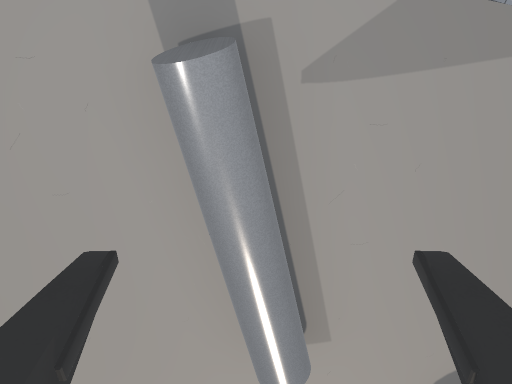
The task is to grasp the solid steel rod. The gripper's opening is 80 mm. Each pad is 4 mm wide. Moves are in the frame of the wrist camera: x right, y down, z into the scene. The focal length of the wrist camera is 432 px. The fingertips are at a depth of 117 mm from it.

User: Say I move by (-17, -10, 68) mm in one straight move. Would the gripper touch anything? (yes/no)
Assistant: no

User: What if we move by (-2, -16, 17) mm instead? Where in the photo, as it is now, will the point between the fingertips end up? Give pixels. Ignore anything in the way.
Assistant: (255, 196)

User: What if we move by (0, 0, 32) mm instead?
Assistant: (262, 242)

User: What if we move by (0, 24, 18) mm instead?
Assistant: (263, 323)

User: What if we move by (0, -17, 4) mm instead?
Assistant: (264, 193)
